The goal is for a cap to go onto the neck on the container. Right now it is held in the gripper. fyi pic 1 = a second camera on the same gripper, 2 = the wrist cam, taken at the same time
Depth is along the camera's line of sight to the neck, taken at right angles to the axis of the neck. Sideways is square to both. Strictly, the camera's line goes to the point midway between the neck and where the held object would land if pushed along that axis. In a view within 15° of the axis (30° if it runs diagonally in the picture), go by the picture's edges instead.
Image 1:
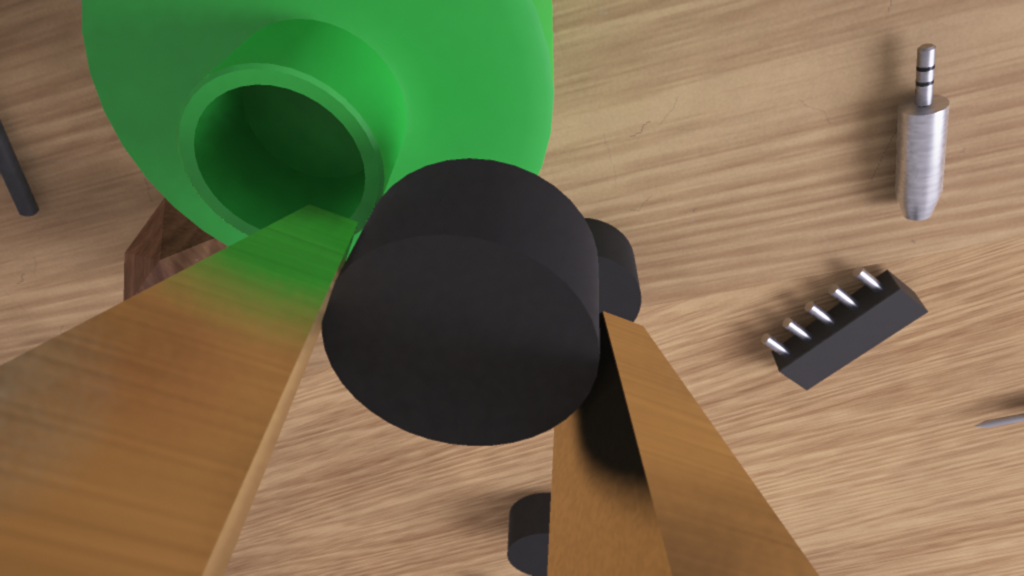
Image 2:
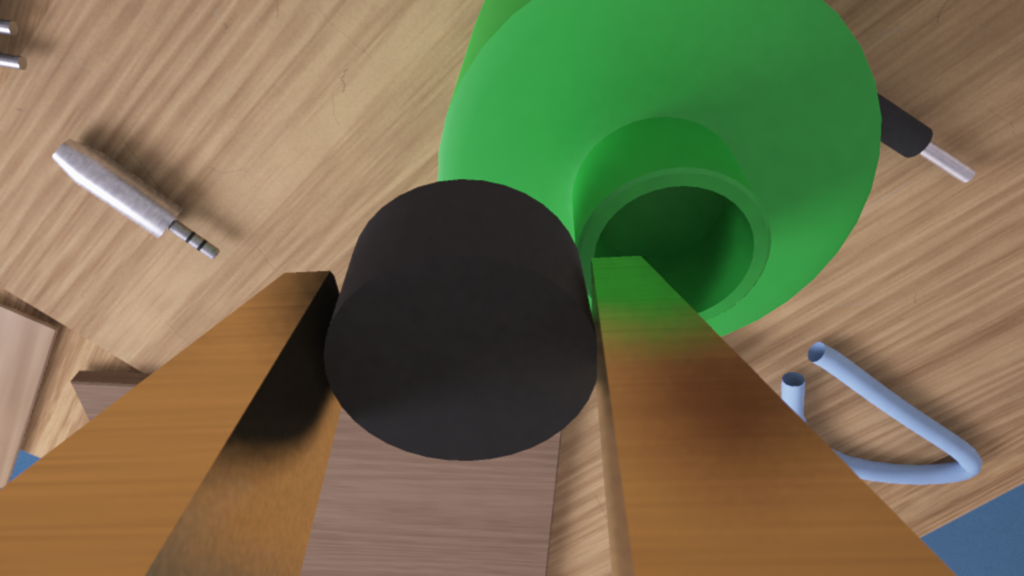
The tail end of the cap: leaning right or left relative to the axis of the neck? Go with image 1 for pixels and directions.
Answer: left
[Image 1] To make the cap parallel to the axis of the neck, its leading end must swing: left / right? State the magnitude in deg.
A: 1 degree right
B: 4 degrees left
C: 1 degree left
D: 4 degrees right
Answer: B
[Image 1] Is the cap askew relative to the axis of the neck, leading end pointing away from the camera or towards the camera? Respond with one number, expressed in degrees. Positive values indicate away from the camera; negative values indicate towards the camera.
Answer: 0
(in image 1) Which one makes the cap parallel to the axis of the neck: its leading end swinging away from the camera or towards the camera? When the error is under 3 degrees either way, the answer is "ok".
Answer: ok
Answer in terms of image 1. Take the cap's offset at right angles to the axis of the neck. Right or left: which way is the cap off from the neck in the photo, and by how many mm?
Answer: Right, 28.8 mm
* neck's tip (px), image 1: [280, 167]
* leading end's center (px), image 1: [480, 265]
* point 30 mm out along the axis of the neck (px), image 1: [181, 315]
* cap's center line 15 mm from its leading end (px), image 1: [462, 337]
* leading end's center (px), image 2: [467, 282]
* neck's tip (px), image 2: [673, 257]
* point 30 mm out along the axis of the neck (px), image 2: [719, 413]
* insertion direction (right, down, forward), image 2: [0.04, -0.58, 0.81]
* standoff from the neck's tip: 4.7 mm
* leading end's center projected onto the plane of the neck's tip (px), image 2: [470, 263]
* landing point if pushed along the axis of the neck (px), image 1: [482, 245]
